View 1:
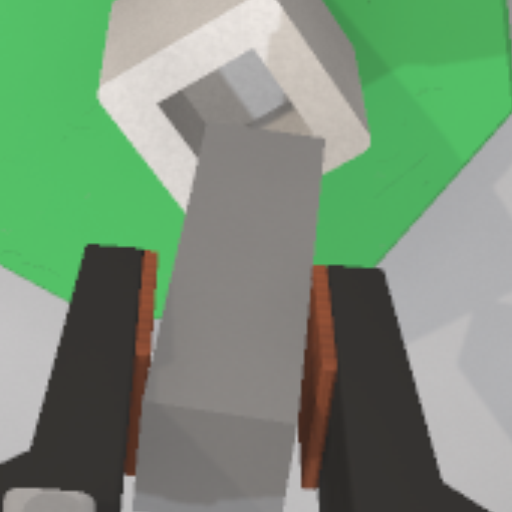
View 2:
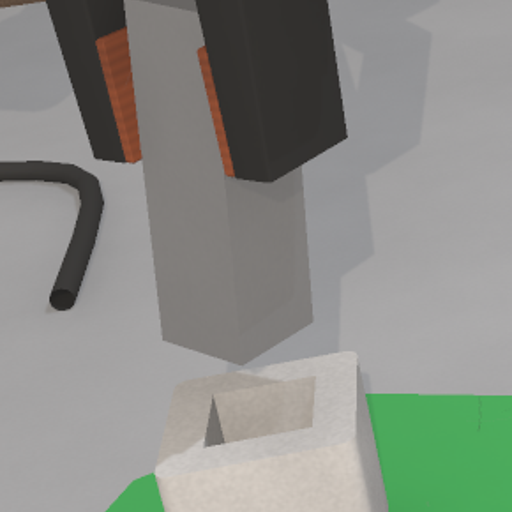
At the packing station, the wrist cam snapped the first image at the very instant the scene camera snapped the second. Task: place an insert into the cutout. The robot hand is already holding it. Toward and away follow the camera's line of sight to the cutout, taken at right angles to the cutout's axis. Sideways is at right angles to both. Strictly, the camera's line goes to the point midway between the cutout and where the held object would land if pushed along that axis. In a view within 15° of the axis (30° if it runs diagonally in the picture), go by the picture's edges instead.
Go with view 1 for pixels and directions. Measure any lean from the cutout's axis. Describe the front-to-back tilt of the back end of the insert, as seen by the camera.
Leaning away from the camera

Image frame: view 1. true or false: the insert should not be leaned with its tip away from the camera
false

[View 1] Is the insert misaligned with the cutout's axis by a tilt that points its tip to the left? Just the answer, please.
no

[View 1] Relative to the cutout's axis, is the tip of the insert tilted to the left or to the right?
right

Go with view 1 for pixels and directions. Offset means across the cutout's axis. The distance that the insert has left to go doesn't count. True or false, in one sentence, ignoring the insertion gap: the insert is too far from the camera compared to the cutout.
True, it is too far from the camera.

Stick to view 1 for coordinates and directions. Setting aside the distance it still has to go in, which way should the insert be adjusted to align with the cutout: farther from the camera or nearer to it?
Nearer

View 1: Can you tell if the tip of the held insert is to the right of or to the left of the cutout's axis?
right

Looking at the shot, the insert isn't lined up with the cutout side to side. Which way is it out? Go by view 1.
Right
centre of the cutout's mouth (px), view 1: (235, 118)
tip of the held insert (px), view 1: (259, 178)
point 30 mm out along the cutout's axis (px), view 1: (238, 253)
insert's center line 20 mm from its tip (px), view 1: (242, 281)
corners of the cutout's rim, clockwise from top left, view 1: (156, 103), (253, 47), (313, 133), (218, 186)
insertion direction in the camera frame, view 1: [0.00, -0.47, 0.88]
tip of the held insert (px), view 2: (239, 331)
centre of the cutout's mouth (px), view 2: (261, 410)
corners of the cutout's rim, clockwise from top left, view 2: (213, 394), (315, 375), (312, 427), (203, 447)
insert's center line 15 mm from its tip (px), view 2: (229, 231)
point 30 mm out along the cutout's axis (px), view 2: (214, 211)
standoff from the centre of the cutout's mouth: 10.8 mm
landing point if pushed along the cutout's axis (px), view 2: (255, 399)
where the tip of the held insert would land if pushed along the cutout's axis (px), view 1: (257, 134)

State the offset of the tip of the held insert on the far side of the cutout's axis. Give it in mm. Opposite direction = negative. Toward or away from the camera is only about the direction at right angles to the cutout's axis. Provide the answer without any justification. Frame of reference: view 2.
3.6
